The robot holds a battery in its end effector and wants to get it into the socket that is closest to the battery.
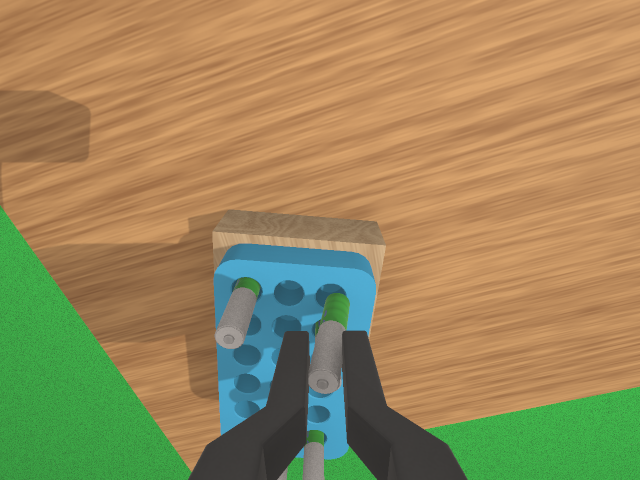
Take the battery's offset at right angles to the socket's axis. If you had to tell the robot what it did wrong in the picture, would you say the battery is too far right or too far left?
I'd say it's too far right.
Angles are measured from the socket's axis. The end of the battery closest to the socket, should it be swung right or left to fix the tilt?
It should be swung left.
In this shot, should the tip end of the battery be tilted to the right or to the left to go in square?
It should be tilted to the left.
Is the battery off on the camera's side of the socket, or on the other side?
the other side
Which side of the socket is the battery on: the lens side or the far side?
the far side
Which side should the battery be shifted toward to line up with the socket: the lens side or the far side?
the lens side
